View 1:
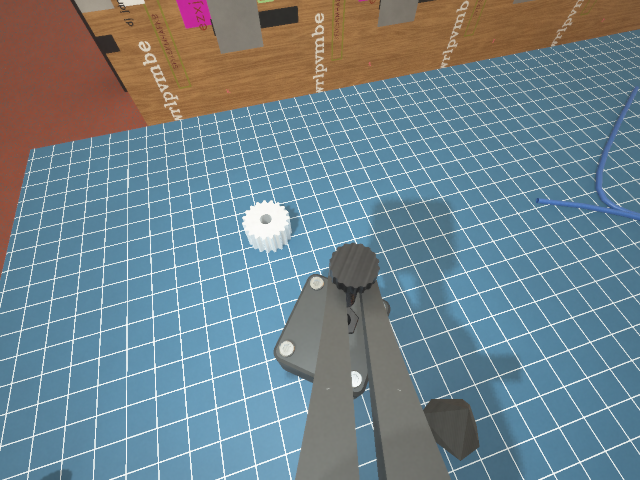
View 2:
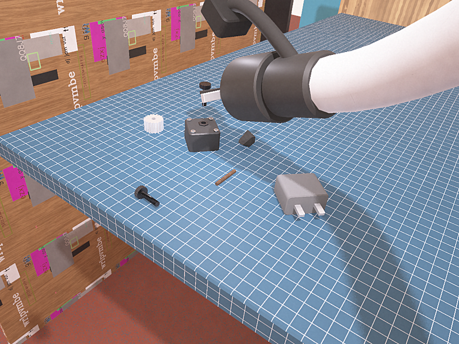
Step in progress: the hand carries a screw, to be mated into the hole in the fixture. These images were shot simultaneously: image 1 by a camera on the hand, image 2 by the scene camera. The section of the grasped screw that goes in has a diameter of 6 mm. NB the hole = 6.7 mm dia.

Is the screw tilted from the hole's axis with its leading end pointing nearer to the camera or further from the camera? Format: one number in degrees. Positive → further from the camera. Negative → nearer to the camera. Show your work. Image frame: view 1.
If it were straight, the screw would be seen about 20° from end-on
It's seen about 20° from end-on
Its top leans 20 - 20 = 0°
Answer: 0
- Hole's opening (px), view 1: (343, 319)
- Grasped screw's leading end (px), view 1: (346, 299)
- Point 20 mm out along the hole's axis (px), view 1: (346, 304)
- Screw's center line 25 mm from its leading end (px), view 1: (353, 270)
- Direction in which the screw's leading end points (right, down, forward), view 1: [0.00, 0.51, 0.86]
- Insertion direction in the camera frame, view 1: [0.01, 0.51, 0.86]
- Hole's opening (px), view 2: (203, 122)
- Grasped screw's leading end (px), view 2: (204, 105)
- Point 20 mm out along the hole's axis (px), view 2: (204, 108)
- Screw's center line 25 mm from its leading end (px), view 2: (205, 87)
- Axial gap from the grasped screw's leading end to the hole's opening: 24.7 mm
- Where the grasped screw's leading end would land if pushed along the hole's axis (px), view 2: (203, 122)
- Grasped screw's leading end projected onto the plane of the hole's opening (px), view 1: (343, 319)
